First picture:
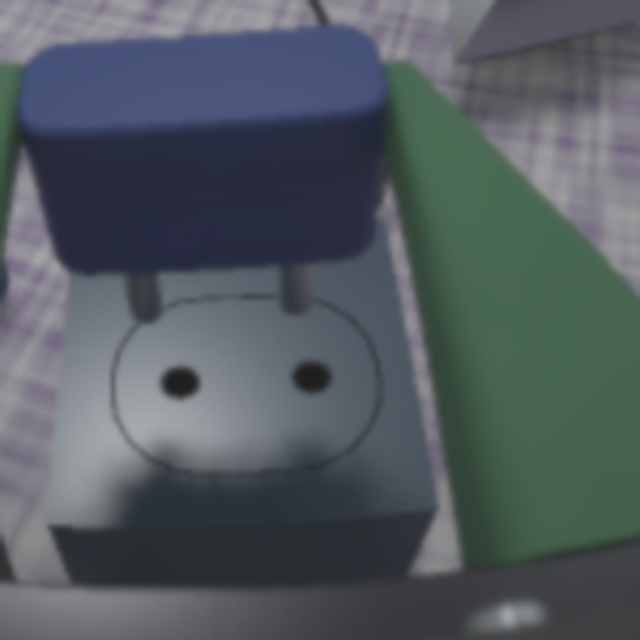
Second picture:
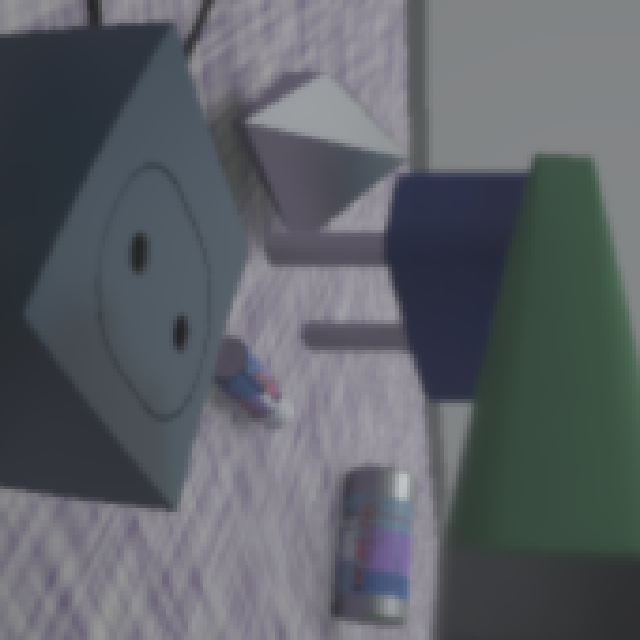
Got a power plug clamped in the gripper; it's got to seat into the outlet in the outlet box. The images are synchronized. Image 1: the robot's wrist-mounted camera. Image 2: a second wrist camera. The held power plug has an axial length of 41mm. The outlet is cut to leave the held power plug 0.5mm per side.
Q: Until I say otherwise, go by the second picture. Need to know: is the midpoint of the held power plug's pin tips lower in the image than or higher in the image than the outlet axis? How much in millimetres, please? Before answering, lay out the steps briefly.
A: Tip at [288, 295], outlet at [161, 295]
Gap along the axis ≈ 21.3 mm
Pushed straight in, it lands at [150, 289]
Its miss has a component of 5.4 px up in the image
Scale that way ≈ 7.0 px/mm
Offset = 5.4 / 7.0 = 0.8 mm
=> Higher, 0.8 mm

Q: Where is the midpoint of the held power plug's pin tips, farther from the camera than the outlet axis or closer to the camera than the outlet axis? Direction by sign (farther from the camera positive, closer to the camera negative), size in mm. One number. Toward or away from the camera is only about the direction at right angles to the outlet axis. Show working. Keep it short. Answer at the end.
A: The second picture: tip at [288, 295], outlet at [161, 295]
The first picture: tip at [221, 309], outlet at [246, 380]
Let g be the gap along the axis, d the offset away from the second picture's camera, and s the offset downward in the second picture
s ≈ -0.8 mm
In the second picture it looks 17.4 mm out along the axis: 0.9 g + 0.44 d = 17.4
In the first picture it looks -3.3 mm across the axis (right is positive): 0.76 d + 0.65 s = -3.3
Solving: g = 21.1 mm, d = -3.7 mm
=> -3.7
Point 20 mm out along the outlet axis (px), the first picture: [248, 304]
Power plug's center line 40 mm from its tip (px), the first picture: [200, 82]
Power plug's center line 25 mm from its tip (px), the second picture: [469, 296]
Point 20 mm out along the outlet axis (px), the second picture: [287, 300]
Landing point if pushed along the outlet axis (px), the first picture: [222, 390]
